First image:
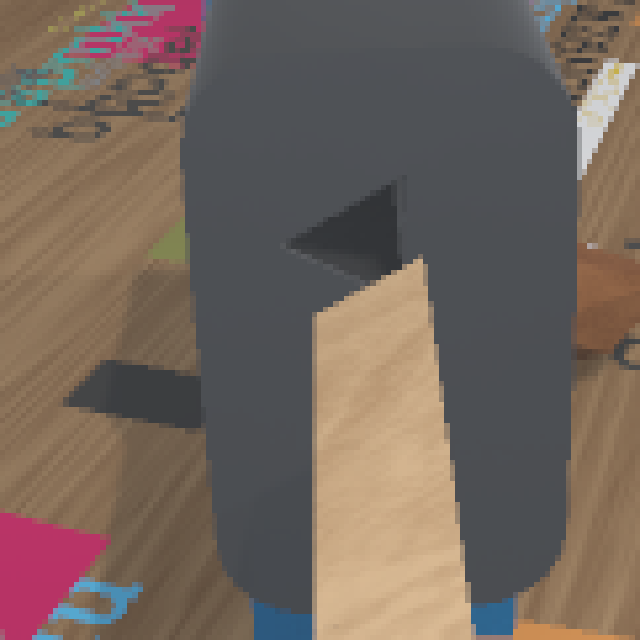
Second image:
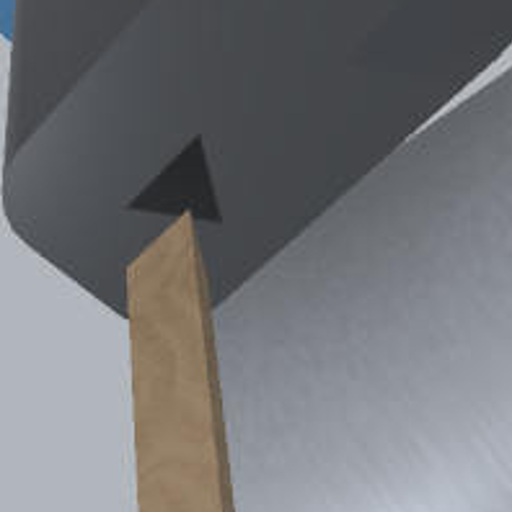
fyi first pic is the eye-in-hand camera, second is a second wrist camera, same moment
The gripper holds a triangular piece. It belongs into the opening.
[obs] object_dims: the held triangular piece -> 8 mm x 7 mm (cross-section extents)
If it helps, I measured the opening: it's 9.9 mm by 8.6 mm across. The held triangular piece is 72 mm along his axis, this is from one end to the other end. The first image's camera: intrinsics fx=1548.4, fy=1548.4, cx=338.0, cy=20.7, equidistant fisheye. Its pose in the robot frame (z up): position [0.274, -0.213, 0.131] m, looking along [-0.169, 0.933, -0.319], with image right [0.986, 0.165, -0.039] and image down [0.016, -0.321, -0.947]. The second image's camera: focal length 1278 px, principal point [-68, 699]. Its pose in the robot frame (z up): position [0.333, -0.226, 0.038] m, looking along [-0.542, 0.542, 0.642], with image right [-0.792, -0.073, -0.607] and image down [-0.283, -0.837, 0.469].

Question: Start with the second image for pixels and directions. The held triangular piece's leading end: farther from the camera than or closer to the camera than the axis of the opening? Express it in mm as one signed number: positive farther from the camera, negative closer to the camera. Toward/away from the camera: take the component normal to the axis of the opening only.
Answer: -0.4

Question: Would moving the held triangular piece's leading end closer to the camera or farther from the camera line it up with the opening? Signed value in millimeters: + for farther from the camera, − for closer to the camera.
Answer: 0.4
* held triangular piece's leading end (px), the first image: [387, 313]
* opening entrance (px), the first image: [364, 242]
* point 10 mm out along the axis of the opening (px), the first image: [368, 310]
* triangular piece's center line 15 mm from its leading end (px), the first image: [397, 443]
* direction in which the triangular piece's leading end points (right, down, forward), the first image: [-0.01, -0.32, 0.95]
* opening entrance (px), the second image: [182, 189]
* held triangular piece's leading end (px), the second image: [174, 253]
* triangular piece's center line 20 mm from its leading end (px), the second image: [186, 382]
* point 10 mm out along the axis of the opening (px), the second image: [188, 243]
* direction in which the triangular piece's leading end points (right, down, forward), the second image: [0.07, -0.77, 0.63]
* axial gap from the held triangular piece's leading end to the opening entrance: 11.9 mm
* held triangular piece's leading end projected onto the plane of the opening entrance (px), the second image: [168, 188]
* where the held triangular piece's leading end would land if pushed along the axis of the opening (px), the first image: [380, 231]

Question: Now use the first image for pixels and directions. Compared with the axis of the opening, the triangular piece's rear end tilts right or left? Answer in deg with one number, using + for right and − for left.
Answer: 0
